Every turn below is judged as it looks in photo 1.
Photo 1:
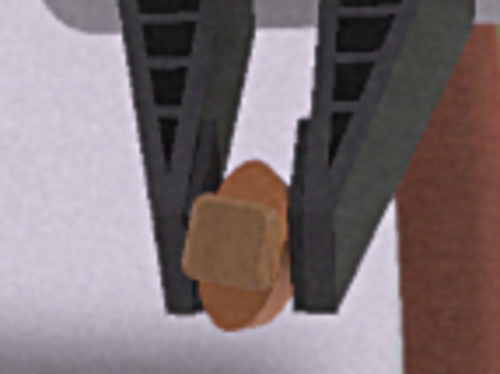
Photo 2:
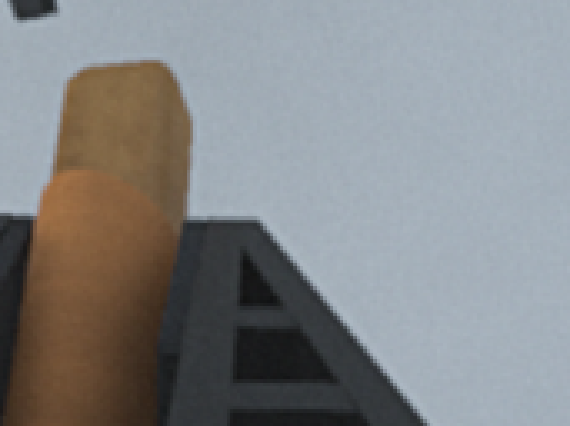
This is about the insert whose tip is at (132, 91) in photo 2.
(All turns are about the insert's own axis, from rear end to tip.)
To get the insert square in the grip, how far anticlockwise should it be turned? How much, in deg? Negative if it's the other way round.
11
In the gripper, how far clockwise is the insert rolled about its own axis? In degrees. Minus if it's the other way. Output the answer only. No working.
11
